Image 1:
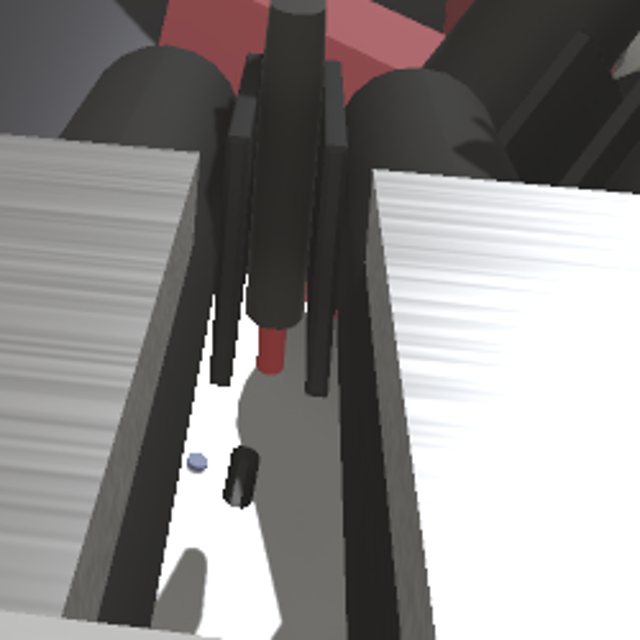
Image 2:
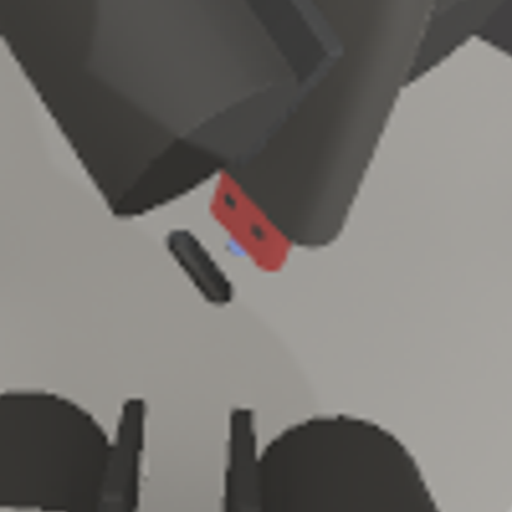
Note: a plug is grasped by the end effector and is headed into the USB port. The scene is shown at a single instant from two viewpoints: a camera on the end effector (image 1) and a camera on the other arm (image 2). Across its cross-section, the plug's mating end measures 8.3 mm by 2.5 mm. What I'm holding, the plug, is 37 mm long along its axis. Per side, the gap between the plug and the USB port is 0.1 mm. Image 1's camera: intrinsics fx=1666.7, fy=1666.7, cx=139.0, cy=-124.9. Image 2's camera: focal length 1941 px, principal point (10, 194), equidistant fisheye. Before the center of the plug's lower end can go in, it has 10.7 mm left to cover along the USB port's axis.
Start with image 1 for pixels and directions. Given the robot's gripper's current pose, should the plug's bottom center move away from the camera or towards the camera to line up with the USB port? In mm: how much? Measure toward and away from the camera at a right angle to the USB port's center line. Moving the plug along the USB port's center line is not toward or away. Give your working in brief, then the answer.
Image 1: bottom at (271, 349), USB port at (241, 476)
Image 2: bottom at (246, 236), USB port at (199, 266)
Let g be the gap along the axis, d the offset away from image 1's camera, and s the offset to the right in image 1
s ≈ -0.5 mm
In image 1 it looks 11.3 mm out along the axis: 0.78 g + 0.63 d = 11.3
In image 2 it looks 3.0 mm out along the axis: 0.54 g - 0.66 d - 0.52 s = 3.0
Solving: g = 10.7 mm, d = 4.6 mm
So: towards, 4.6 mm

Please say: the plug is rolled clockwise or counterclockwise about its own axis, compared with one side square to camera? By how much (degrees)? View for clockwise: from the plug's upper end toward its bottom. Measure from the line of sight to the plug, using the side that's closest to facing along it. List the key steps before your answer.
Across its bottom, its midline runs from (257, 347) to (284, 350)
Square to the camera, that would run from (257, 347) to (284, 350)
So it's rolled about 0°
So: 0 degrees
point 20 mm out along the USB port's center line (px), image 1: (292, 295)
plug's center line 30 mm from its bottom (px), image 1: (294, 52)
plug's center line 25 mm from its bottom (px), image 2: (324, 21)
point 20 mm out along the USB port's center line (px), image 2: (220, 129)
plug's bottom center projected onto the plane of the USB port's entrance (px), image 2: (233, 305)
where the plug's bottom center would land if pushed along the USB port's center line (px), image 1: (245, 442)

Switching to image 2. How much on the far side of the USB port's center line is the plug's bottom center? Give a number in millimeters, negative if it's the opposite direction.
-3.3
